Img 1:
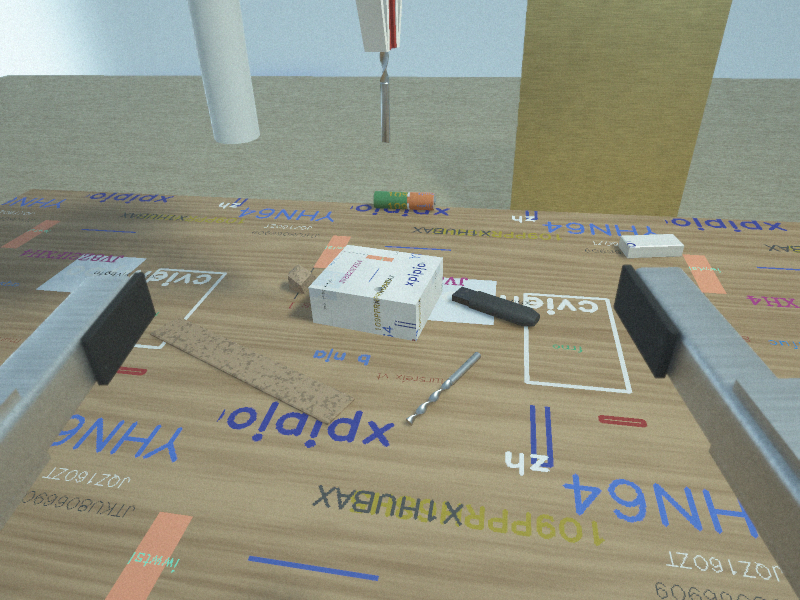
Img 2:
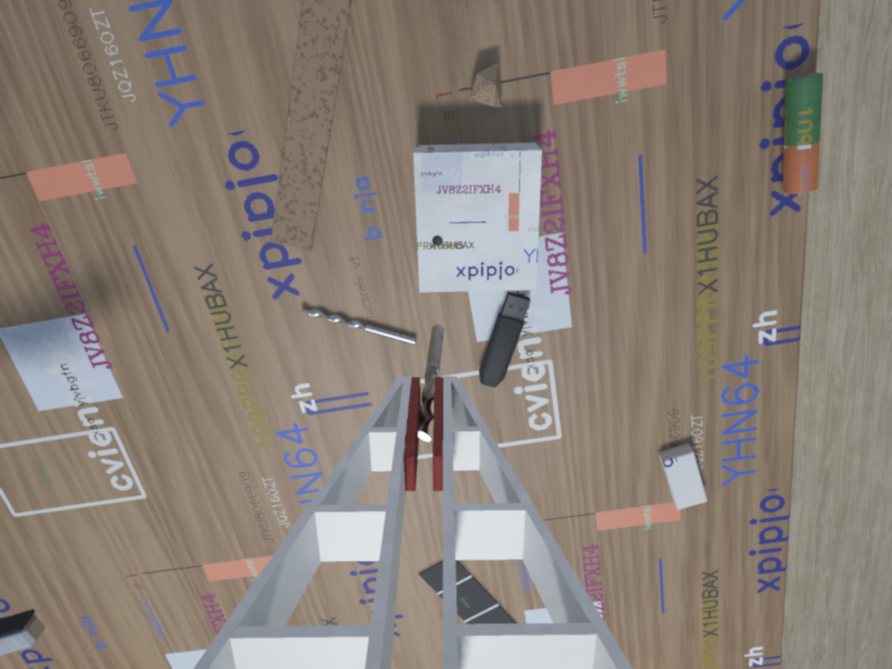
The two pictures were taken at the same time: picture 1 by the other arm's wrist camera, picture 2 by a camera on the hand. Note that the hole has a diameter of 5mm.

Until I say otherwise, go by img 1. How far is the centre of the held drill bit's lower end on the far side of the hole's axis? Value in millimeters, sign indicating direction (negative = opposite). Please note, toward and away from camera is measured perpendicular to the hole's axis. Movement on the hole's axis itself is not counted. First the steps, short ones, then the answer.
Img 1: leading end at (386, 141), hole at (378, 289)
Img 2: leading end at (437, 329), hole at (437, 240)
Let g be the gap along the axis, d the offset away from img 1's camera, and s the offset to the right in img 1
s ≈ 7.7 mm
In img 1 it looks 70.3 mm out along the axis: 0.85 g + 0.52 d - 0.01 s = 70.3
In img 2 it looks 2.6 mm across the axis (right is positive): 0.88 d + 0.47 s = 2.6
Solving: g = 83.5 mm, d = -1.2 mm
=> -1.2
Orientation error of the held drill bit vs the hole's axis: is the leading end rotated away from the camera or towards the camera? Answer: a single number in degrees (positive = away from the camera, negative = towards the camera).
3
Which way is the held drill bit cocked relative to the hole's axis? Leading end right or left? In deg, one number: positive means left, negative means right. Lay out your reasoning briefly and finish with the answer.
Leading end at (386, 141)
30 mm back along its center line: (384, 76)
If it were straight, that would be at (383, 75)
The difference has a component of 1.2 px right
At about 2.23 px/mm, that's 1.2 / 2.23 = 0.5 mm
Its tail end leans asin(0.5 / 30) = 1° that way, so its leading end points left
=> 1
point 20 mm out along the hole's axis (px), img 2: (436, 253)
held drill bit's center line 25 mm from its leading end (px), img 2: (433, 365)
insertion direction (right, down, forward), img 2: [0.01, -0.41, 0.91]
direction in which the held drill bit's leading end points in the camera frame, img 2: [0.05, -0.44, 0.89]
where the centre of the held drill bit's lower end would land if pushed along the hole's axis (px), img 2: (441, 256)
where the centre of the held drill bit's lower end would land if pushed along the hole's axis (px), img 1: (392, 289)
